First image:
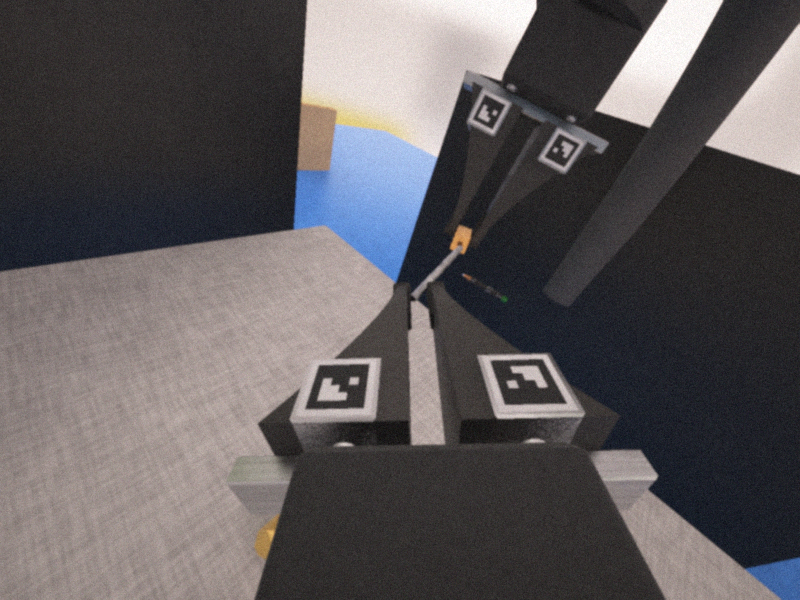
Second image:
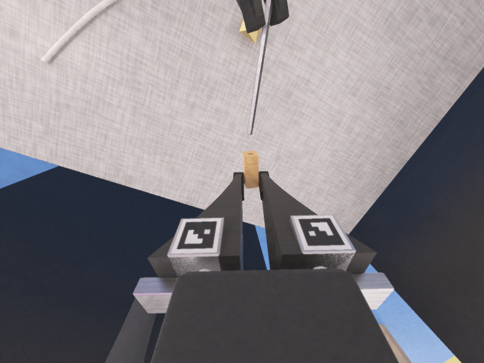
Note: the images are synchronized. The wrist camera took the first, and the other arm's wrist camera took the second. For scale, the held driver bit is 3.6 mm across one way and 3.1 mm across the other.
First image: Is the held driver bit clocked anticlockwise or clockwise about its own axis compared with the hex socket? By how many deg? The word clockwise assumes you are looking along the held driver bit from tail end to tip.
Unclear from this view: probably between 27° clockwise and 16° anticlockwise. I'd look again from closer, or from another side.

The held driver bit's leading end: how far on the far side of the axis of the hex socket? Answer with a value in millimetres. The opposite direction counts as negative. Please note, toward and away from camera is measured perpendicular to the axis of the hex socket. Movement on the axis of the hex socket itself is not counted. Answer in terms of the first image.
-2.3
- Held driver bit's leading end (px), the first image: (460, 247)
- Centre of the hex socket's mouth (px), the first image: (459, 244)
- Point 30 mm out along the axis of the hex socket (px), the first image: (455, 260)
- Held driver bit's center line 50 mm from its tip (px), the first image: (427, 282)
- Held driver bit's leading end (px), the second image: (249, 134)
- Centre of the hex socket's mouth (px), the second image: (250, 153)
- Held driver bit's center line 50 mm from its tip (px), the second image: (264, 37)
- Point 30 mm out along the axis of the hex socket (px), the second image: (248, 105)
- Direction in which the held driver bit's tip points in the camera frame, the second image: [-0.14, 0.92, 0.37]
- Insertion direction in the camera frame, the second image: [0.05, 0.87, 0.49]
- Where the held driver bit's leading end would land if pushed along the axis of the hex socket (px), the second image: (249, 154)
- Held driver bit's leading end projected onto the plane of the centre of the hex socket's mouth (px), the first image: (462, 241)

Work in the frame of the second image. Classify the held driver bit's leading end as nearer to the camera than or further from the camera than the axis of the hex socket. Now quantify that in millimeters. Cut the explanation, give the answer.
Nearer, 2.4 mm

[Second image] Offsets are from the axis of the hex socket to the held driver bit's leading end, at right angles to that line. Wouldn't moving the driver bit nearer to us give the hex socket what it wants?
No
